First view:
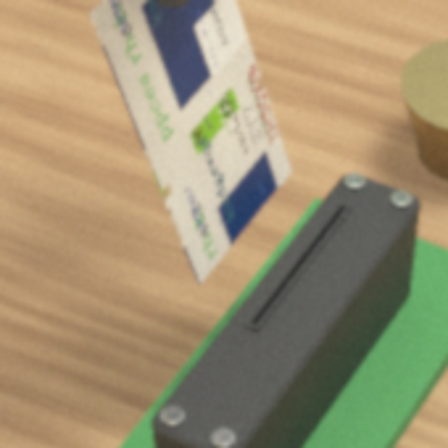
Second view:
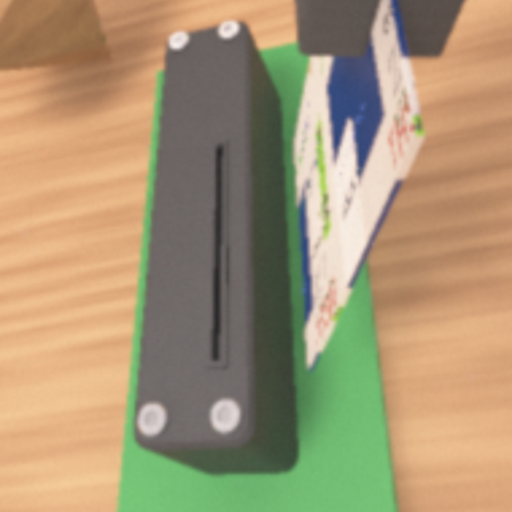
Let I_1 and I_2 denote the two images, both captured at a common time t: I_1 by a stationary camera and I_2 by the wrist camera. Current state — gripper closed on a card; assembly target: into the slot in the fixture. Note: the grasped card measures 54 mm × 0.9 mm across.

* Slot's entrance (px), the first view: (300, 263)
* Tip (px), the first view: (246, 226)
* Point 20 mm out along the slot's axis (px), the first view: (301, 212)
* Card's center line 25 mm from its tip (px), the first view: (220, 155)
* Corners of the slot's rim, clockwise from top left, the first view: (340, 205), (346, 207), (256, 324), (250, 322)
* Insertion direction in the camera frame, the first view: [0.02, 0.54, 0.84]
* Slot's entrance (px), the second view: (217, 241)
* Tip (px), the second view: (302, 245)
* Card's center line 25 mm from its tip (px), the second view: (316, 192)
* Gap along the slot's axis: 1.2 mm
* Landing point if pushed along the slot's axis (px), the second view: (303, 247)
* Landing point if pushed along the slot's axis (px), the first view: (246, 229)
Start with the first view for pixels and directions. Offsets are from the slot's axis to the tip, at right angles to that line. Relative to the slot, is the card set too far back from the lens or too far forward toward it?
Too far back from the lens, 13.8 mm.
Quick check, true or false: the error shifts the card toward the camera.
False
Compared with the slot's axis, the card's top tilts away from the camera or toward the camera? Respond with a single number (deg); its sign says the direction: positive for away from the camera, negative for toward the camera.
10
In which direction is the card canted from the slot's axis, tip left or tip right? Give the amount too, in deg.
17° right
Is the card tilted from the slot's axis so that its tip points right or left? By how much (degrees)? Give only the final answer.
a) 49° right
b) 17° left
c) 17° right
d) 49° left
c
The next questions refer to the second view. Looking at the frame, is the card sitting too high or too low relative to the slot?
Too low
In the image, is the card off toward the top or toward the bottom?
Bottom
